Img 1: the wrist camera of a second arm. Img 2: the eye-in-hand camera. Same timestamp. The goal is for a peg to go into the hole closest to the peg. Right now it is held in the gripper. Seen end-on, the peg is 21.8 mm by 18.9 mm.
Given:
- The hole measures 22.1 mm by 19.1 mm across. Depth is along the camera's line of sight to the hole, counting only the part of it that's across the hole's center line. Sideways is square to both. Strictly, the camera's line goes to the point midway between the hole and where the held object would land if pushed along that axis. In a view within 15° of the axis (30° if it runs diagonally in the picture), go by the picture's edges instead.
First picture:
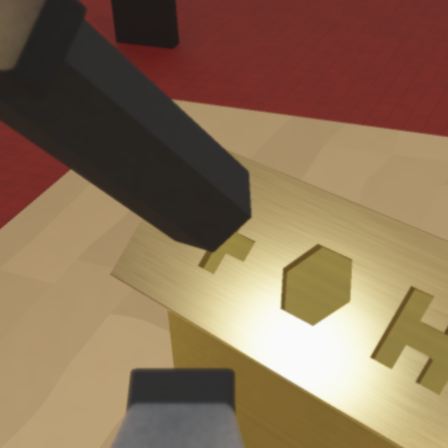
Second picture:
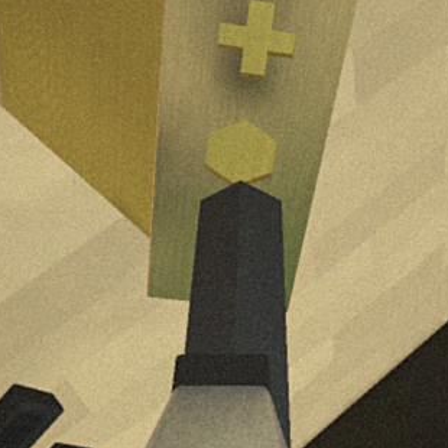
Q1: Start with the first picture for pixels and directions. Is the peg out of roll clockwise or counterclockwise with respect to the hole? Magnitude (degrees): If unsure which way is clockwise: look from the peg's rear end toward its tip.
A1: counterclockwise, 8.3°

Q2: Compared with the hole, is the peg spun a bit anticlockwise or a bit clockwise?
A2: anticlockwise

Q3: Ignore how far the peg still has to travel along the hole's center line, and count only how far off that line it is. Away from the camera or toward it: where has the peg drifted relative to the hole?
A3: Away from it

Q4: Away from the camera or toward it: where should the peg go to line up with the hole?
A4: Toward it

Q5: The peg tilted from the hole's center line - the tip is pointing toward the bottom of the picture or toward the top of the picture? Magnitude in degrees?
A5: 0.0°

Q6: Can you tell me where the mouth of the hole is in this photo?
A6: (315, 284)

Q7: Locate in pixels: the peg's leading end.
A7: (211, 206)

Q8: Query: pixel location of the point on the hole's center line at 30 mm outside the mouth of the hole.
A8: (258, 238)

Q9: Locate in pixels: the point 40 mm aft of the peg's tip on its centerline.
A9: (94, 113)

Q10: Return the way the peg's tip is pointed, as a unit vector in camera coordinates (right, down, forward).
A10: [0.50, 0.28, 0.82]

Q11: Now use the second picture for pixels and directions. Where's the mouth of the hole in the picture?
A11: (240, 155)

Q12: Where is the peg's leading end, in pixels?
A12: (241, 220)

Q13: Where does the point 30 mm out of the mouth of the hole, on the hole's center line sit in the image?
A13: (238, 214)

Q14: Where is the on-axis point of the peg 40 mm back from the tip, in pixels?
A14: (237, 333)

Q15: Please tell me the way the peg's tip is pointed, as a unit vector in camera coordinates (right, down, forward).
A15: [0.00, -0.68, 0.73]

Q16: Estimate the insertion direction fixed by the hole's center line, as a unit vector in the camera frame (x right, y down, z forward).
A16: [0.00, -0.68, 0.73]

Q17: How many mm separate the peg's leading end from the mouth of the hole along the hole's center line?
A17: 41.9 mm

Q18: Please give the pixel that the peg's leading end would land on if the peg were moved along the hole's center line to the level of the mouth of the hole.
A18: (244, 135)

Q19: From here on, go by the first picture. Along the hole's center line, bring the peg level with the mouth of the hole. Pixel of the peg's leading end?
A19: (296, 274)
